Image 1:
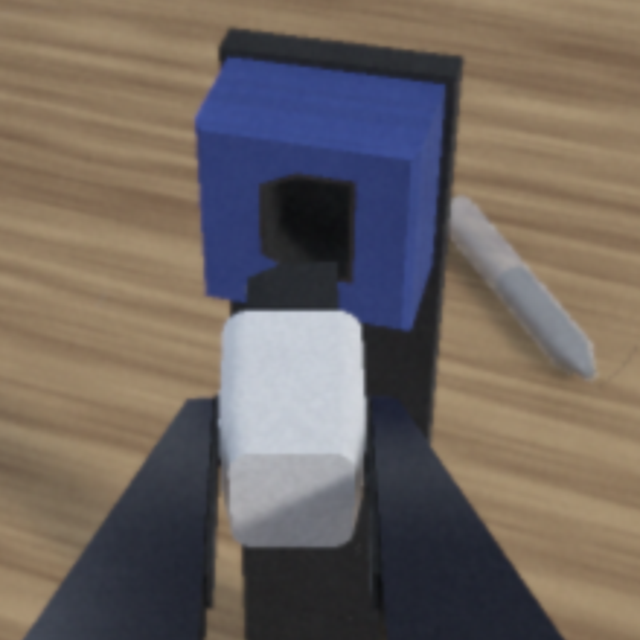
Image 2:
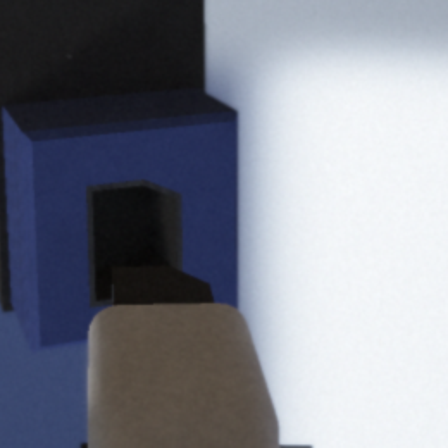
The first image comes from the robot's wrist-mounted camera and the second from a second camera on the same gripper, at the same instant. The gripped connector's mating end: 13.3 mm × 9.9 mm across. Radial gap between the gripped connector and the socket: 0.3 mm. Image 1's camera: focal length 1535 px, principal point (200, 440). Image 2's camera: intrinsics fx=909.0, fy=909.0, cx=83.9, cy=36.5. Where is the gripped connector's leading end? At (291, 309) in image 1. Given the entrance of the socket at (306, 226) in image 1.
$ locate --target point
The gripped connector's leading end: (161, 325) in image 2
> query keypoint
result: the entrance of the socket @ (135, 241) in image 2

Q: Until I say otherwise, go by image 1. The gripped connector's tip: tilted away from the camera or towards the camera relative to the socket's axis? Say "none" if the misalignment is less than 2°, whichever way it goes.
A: away
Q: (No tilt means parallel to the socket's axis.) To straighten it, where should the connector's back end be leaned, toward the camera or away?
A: It should be leaned away from the camera.
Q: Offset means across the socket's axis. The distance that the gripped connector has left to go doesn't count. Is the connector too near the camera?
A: Yes
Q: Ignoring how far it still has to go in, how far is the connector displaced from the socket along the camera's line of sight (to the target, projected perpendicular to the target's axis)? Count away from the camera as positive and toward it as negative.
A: -2.7 mm
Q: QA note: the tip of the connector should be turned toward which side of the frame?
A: Right
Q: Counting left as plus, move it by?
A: 2.1 mm
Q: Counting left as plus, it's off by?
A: -2.1 mm
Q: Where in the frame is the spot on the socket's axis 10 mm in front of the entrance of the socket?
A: (284, 277)
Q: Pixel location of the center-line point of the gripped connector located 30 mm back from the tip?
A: (292, 499)
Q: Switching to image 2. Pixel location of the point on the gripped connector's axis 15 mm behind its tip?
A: (173, 414)
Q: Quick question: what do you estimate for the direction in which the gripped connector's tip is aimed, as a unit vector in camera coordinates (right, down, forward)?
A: [0.01, -0.21, 0.98]
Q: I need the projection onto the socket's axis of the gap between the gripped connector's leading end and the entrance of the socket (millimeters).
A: 17.3 mm
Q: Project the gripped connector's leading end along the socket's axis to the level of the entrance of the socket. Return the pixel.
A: (113, 259)
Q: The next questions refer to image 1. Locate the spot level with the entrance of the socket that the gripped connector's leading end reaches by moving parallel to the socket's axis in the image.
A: (329, 217)
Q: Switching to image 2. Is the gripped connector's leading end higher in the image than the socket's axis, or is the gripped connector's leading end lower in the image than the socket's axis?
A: lower
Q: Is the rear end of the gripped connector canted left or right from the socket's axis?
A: left
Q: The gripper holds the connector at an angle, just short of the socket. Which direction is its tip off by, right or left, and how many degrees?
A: Right, 15 degrees
